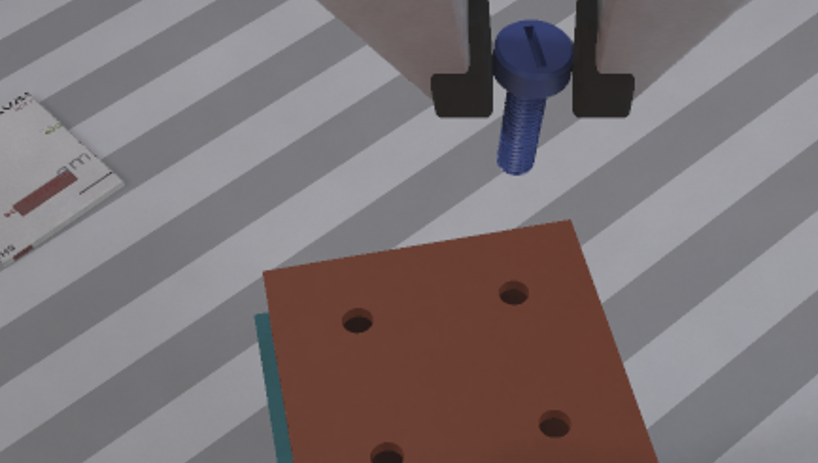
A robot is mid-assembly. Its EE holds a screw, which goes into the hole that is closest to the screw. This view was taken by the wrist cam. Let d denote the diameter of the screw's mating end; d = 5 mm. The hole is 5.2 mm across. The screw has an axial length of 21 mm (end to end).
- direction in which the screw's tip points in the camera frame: [-0.12, 0.62, 0.78]
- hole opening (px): (554, 423)
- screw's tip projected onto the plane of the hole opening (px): (502, 419)
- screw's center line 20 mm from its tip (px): (533, 54)
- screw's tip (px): (515, 161)
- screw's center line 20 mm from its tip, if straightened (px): (520, 44)
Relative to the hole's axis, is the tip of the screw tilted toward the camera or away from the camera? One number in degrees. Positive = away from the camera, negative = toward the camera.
4.4
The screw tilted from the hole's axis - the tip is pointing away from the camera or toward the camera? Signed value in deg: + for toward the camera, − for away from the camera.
-4.4
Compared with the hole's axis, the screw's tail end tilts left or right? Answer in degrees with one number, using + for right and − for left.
4.7
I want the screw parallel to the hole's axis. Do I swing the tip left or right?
right
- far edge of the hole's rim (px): (555, 409)
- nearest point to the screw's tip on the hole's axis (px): (579, 165)
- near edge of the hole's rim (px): (553, 437)
